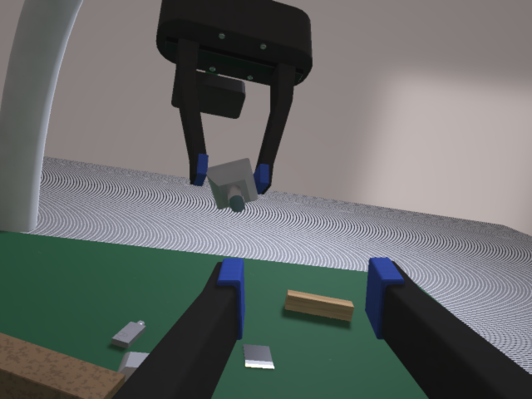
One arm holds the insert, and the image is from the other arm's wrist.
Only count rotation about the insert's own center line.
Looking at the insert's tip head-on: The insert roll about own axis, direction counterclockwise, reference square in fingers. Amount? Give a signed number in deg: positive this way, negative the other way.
26
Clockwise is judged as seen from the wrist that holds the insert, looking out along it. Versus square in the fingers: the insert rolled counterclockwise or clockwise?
clockwise
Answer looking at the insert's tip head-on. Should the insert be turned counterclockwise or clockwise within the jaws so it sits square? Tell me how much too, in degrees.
26° clockwise
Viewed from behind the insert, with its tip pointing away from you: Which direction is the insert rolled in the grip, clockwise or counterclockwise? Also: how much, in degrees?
26° clockwise
